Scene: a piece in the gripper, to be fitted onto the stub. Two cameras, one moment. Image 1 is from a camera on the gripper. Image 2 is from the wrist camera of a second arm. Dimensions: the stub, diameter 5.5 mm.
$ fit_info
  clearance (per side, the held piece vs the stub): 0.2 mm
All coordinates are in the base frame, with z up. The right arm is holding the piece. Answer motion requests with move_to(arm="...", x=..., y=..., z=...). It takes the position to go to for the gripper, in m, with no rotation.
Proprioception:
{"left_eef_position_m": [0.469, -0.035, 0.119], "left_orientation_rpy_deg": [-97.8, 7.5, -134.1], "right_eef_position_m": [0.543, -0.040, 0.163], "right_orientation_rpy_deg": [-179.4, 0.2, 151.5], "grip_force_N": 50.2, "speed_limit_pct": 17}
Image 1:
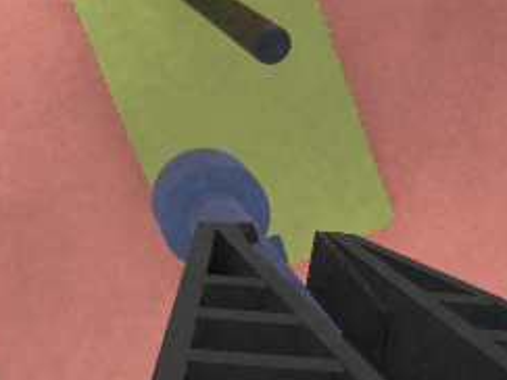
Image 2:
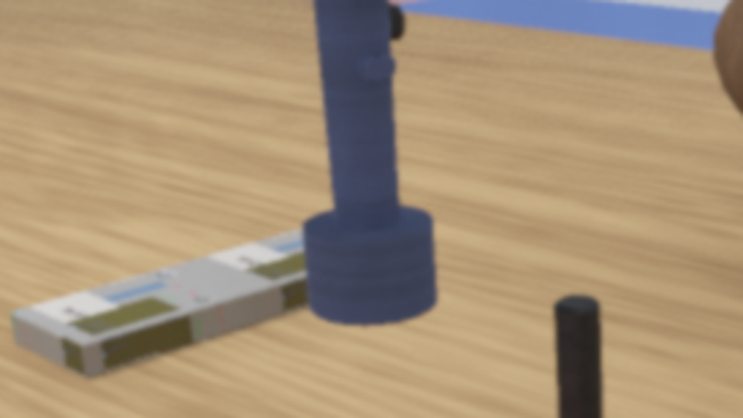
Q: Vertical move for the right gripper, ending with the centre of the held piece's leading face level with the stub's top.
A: move_to(arm="right", x=0.543, y=-0.040, z=0.163)
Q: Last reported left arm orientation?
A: [-97.8, 7.5, -134.1]
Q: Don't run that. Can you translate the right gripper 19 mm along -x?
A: move_to(arm="right", x=0.524, y=-0.040, z=0.163)
